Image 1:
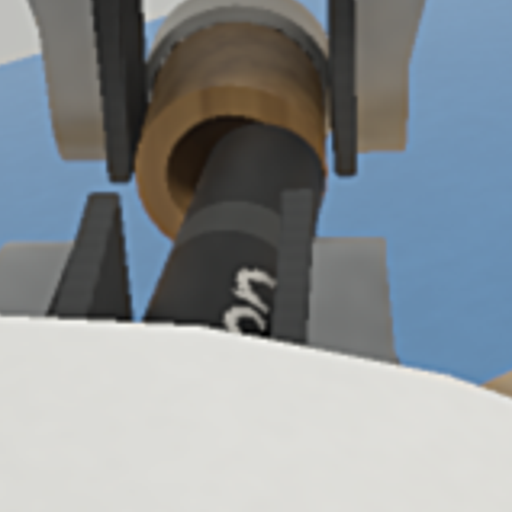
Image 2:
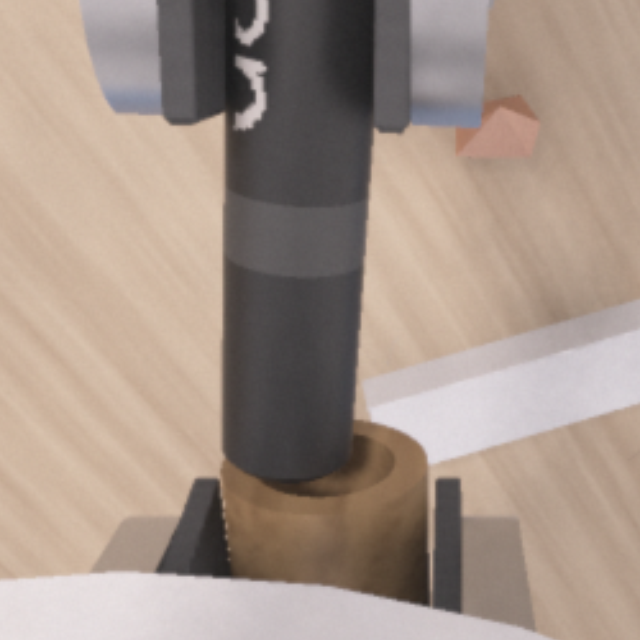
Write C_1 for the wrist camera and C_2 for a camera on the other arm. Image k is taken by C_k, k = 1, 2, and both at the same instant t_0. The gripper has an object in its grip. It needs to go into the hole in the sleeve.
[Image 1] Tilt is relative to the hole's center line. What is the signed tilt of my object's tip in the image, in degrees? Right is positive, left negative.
6.0°
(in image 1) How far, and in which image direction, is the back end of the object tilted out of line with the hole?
6.0° to the left
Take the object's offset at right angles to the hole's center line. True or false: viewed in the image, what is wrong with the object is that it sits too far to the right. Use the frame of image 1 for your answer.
True
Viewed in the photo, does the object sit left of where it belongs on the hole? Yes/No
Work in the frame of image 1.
No
